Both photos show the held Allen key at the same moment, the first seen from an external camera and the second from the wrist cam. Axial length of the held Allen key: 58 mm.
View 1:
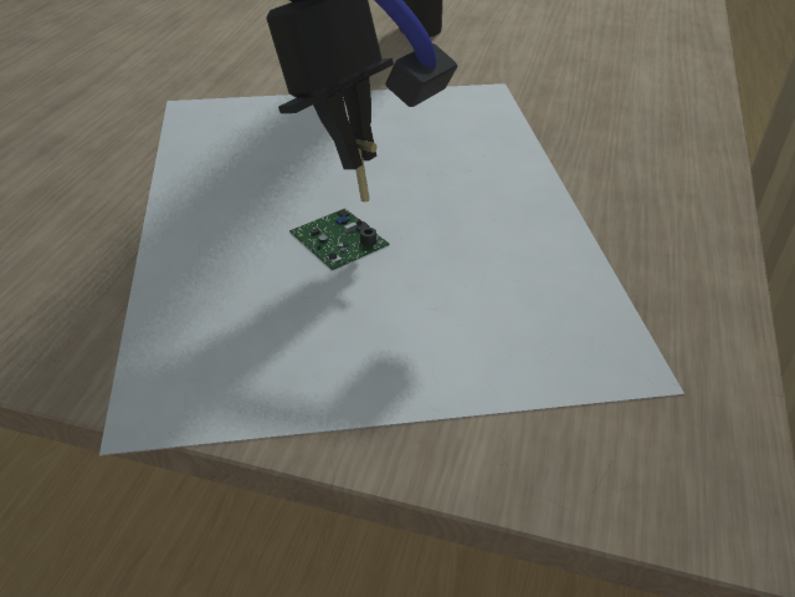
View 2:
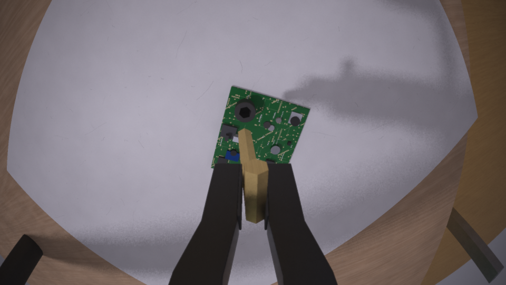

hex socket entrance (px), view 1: (368, 231)
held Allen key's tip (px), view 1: (365, 200)
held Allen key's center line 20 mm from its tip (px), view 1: (361, 179)
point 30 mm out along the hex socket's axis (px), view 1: (367, 202)
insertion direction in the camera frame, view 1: [-0.01, 0.76, 0.65]
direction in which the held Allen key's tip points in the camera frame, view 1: [0.12, 0.76, 0.63]
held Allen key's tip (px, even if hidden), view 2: (244, 134)
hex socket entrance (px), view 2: (245, 112)
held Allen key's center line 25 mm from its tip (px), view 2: (248, 160)
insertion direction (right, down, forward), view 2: [-0.04, -0.42, 0.91]
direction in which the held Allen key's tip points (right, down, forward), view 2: [-0.10, -0.52, 0.85]
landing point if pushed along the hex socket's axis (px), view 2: (244, 116)
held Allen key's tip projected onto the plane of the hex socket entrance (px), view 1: (365, 230)
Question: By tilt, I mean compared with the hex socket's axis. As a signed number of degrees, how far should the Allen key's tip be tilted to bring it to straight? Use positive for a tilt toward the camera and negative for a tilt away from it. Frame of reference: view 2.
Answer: -6.7°
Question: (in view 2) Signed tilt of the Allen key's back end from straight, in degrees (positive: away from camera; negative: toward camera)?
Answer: +6.7°
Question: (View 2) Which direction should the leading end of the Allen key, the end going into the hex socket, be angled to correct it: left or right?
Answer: right
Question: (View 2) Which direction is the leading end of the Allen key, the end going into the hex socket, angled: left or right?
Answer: left
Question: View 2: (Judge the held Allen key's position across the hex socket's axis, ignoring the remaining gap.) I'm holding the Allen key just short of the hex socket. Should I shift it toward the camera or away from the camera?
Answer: I should shift it toward the camera.
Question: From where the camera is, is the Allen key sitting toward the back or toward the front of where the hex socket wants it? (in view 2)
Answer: back
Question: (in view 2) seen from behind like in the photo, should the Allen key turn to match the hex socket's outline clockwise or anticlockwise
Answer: clockwise
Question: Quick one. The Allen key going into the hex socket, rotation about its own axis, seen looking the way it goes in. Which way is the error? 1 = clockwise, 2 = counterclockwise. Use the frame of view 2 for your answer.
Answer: 2
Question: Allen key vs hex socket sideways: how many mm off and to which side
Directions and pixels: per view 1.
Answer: 2.0 mm, left
